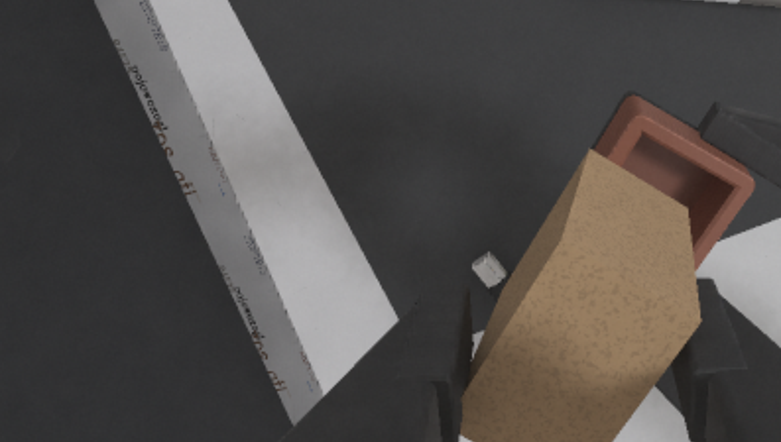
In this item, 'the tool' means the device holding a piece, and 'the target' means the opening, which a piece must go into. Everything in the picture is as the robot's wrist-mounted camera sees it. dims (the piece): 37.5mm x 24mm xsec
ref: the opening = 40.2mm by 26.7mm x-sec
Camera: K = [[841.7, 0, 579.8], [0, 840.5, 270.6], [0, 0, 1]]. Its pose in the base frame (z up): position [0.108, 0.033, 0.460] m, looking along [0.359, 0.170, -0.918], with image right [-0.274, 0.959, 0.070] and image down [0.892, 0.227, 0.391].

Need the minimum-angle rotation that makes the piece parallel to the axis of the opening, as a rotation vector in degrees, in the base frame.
[-8, 2, 0]
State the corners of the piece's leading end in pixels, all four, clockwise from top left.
(589, 148), (687, 208), (595, 342), (502, 289)
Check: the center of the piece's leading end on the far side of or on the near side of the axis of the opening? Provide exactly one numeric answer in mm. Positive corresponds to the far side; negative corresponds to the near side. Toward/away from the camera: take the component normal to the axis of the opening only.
-9
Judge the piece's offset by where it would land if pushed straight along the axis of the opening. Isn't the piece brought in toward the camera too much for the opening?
Yes
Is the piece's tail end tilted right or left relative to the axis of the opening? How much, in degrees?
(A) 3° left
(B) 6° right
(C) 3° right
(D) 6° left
D
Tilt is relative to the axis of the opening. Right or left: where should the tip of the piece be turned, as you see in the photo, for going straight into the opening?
left
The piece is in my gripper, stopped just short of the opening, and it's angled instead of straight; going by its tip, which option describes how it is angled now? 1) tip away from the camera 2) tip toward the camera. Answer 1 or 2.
1
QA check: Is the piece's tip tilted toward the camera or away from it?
The tip is tilted 5° away from the camera.
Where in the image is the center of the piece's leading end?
(592, 249)
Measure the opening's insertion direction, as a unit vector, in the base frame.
[-0.06, 0.02, -1.00]
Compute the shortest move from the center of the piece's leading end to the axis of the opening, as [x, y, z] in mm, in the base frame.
[1.9, 15.1, 0.2]
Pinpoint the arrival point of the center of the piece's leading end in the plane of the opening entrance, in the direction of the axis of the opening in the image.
(587, 208)
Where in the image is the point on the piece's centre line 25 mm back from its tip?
(583, 295)
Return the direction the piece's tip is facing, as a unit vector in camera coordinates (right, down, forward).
[0.08, -0.37, 0.93]
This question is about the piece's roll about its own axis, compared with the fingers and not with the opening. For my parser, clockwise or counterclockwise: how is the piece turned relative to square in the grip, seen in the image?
clockwise
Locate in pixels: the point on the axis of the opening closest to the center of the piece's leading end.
(656, 273)
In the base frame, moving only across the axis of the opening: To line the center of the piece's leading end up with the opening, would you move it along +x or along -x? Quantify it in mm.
2 mm +x
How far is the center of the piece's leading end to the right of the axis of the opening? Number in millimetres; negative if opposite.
-13
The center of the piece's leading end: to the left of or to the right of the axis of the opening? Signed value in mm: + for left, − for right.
13
